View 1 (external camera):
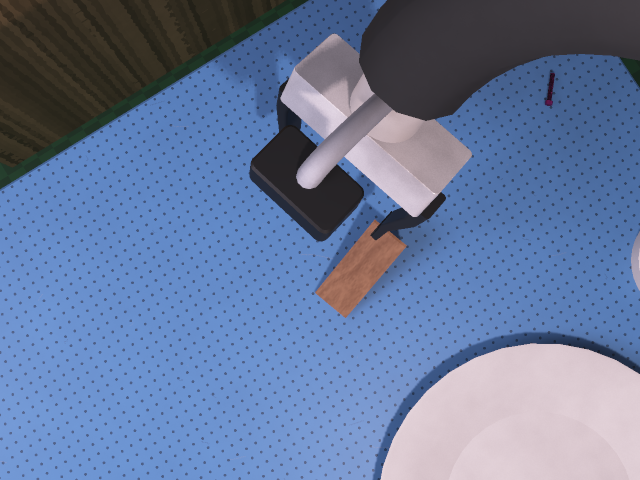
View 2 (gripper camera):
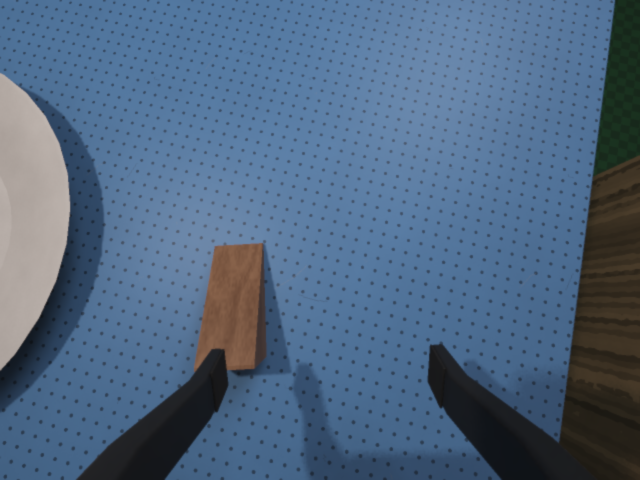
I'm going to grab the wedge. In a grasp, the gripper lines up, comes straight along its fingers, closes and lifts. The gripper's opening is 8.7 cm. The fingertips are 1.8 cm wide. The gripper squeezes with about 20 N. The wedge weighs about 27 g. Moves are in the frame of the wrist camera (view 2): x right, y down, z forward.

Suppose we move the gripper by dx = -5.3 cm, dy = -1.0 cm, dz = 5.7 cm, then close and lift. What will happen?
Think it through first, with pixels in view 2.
Open fingertips: (165, 314) and (308, 311)
Their height above the table: 1.3 cm
Way in: clear.
The fingers overlap it by 2.6 cm from their tips.
Width at the pads: 3.1 cm
Once gripped, the pads press on it head-on.
Weight: about 27 g
Center of mass: (235, 317)
The pads can hold that.
Answer: It's held firmly, and lifts cleanly.
